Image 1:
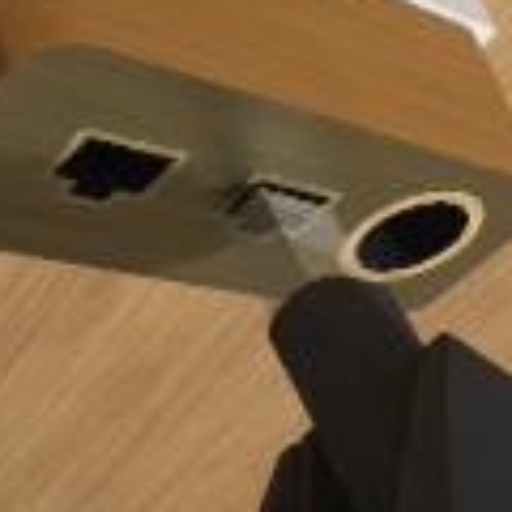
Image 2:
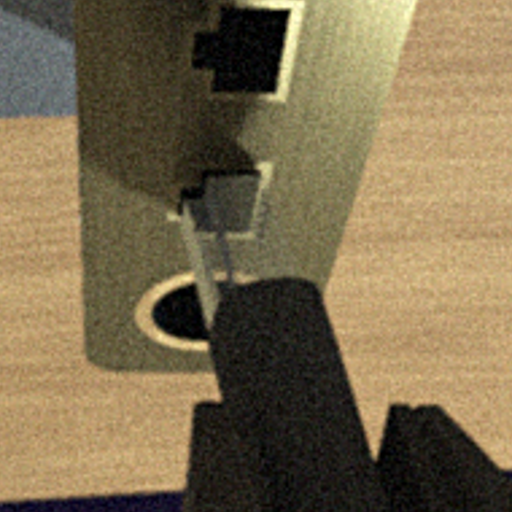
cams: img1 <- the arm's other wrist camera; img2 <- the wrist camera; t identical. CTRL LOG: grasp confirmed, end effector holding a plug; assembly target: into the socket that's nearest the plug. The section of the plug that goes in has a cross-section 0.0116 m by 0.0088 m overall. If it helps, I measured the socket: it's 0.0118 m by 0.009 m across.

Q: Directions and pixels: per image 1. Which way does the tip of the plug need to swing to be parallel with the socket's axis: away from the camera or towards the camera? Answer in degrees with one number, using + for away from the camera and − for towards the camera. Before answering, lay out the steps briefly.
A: If it were straight, the plug would be seen about 59° from end-on
It's seen about 54° from end-on
Its rear end leans 59 - 54 = 5° towards the camera, so its tip points away from the camera
Answer: -5

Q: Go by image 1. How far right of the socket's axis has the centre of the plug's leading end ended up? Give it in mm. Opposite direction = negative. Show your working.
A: Tip at [276, 215], socket at [278, 205]
Gap along the axis ≈ 1.6 mm
Pushed straight in, it lands at [272, 204]
Its miss has a component of 5.2 px left
Scale that way ≈ 8.54 px/mm
Offset = 5.2 / 8.54 = 0.6 mm
Answer: -0.6

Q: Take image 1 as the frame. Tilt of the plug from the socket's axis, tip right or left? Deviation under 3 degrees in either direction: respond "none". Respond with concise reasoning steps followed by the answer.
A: Tip at [276, 215]
30 mm back along its center line: [388, 417]
If it were straight, that would be at [360, 442]
The difference has a component of 34.8 px right
At about 9.48 px/mm, that's 34.8 / 9.48 = 3.7 mm
Its rear end leans asin(3.7 / 30) = 7° that way, so its tip points left
Answer: Left

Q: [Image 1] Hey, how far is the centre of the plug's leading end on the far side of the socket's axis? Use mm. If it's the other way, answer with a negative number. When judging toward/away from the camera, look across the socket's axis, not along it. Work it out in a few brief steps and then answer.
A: Image 1: tip at [276, 215], socket at [278, 205]
Image 2: tip at [229, 207], socket at [226, 201]
Let g be the gap along the axis, d the offset away from image 1's camera, and s the offset to the right in image 1
s ≈ -0.6 mm
In image 1 it looks 1.0 mm out along the axis: 0.85 g + 0.52 d = 1.0
In image 2 it looks 0.2 mm across the axis (right is positive): -0.74 d + 0.67 s = 0.2
Solving: g = 1.7 mm, d = -0.8 mm
Answer: -0.8

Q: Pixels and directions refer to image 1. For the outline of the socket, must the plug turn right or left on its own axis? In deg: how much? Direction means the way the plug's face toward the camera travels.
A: Left, 2 degrees

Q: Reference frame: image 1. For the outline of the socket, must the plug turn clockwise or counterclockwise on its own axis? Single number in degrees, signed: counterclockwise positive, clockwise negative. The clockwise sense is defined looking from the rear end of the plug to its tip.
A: 2

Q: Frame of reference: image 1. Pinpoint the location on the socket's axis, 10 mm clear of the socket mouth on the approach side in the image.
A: [304, 275]

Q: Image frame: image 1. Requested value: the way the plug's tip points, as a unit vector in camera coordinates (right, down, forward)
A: [-0.43, -0.71, 0.56]

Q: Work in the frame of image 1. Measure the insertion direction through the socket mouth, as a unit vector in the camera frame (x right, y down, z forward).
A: [-0.33, -0.80, 0.49]

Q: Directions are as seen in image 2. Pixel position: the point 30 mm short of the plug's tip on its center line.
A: [297, 439]

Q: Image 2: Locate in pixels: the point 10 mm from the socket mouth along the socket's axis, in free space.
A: [234, 271]

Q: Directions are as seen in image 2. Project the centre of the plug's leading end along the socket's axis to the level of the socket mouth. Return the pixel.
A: [227, 196]

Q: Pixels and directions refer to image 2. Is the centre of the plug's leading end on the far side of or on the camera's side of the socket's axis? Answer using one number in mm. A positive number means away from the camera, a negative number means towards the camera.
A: -1.0

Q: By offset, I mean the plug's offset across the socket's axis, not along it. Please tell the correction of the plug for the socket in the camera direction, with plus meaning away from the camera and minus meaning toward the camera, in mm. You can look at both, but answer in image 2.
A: +1.0 mm
